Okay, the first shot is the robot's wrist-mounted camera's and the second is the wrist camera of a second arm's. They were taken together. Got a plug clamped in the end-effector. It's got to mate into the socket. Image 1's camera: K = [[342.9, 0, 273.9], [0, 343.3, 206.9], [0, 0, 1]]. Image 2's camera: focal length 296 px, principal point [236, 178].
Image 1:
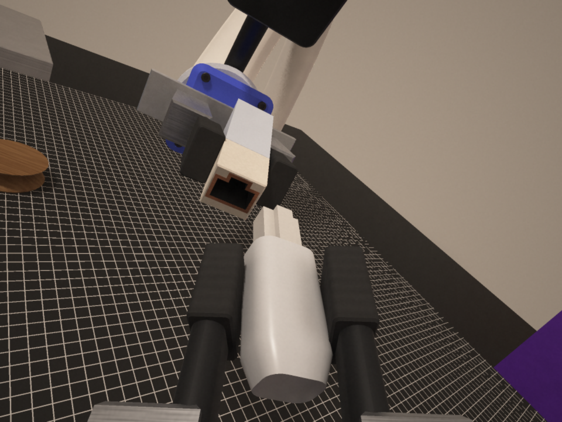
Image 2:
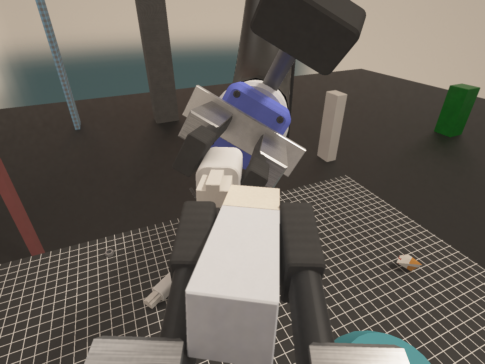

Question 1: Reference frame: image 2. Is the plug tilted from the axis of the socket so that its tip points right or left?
Right
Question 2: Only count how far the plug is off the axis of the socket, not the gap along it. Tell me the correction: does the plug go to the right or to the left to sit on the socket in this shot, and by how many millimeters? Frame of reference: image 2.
To the right, 14 millimeters
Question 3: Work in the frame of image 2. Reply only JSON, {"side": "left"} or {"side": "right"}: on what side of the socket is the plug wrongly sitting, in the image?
{"side": "left"}
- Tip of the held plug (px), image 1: [275, 220]
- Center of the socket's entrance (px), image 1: [232, 194]
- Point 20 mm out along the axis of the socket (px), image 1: [221, 241]
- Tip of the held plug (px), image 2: [212, 199]
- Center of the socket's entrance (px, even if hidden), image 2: [254, 207]
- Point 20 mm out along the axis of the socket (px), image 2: [258, 185]
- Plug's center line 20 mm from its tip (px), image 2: [219, 178]
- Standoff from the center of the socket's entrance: 3 mm
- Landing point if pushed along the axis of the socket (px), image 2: [210, 203]
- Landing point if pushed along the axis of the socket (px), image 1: [275, 212]
